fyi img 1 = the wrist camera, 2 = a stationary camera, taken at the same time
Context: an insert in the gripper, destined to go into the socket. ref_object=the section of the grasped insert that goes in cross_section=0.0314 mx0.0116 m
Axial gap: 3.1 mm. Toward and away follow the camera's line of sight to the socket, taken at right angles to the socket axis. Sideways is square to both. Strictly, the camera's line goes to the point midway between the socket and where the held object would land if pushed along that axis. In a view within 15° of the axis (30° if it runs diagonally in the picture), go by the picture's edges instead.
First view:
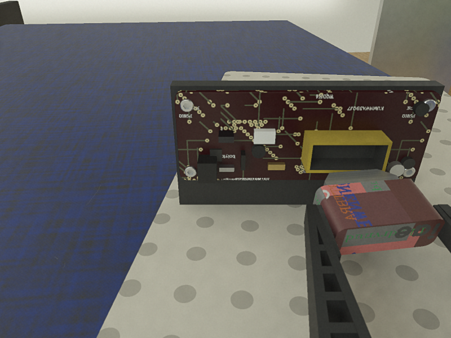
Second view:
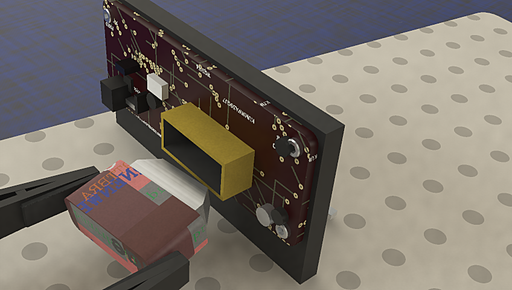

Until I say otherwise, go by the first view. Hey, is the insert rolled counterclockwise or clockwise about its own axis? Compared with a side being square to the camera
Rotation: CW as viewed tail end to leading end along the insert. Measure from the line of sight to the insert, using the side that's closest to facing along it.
clockwise
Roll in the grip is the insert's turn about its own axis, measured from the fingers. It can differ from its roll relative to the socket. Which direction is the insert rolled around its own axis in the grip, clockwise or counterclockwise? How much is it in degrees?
1° clockwise
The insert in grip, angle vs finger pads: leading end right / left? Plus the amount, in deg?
8° left
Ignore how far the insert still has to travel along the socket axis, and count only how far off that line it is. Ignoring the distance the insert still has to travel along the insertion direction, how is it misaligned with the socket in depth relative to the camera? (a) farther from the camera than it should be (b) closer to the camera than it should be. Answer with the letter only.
a
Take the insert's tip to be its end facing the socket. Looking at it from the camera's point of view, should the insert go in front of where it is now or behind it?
front
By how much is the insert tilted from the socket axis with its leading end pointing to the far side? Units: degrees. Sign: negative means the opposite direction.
-13
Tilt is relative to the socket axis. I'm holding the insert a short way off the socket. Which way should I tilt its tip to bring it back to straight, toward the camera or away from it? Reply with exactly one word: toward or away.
away
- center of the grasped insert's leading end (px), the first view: (351, 177)
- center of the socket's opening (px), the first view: (348, 157)
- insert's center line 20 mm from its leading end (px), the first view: (371, 210)
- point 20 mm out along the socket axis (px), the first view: (363, 182)
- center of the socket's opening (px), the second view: (191, 155)
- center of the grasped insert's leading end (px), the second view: (186, 181)
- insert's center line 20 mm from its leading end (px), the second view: (141, 216)
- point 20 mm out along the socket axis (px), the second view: (139, 178)
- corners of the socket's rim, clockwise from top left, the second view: (163, 118), (221, 165), (220, 195), (163, 147)
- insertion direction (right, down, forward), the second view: [0.75, -0.35, 0.57]
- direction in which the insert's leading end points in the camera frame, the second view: [0.66, -0.54, 0.52]
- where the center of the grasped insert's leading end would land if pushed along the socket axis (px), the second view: (193, 177)
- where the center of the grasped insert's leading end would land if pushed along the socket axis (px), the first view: (348, 174)
